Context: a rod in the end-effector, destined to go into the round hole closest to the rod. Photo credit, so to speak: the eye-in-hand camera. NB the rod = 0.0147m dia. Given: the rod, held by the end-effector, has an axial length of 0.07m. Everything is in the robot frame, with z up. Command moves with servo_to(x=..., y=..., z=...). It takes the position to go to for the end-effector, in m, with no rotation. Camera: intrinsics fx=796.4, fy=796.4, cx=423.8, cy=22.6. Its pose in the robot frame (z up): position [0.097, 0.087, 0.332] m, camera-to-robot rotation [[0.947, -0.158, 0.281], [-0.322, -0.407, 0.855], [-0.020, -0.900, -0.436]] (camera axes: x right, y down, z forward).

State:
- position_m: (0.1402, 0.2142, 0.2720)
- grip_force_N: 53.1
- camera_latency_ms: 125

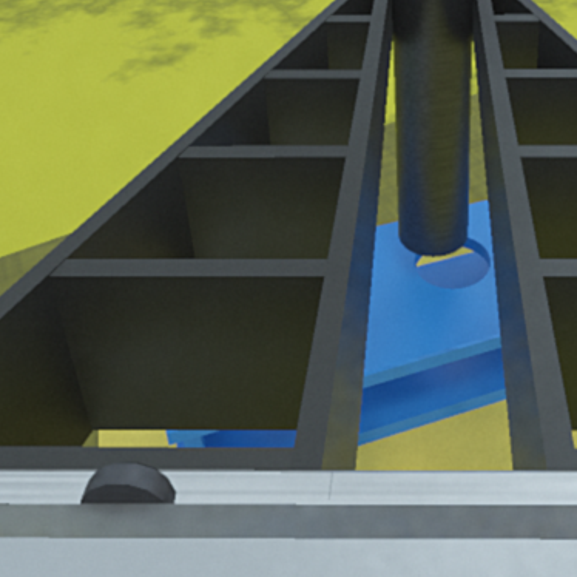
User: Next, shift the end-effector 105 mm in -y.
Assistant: servo_to(x=0.1402, y=0.1092, z=0.2720)
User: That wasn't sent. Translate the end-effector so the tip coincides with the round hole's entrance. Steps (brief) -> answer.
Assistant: Now at (0.1402, 0.2142, 0.2720)
Move by (0.0040, -0.0006, -0.0084)
x: 0.1402 + 0.0040 = 0.1442
y: 0.2142 - 0.0006 = 0.2136
z: 0.2720 - 0.0084 = 0.2636
=> servo_to(x=0.1442, y=0.2136, z=0.2636)
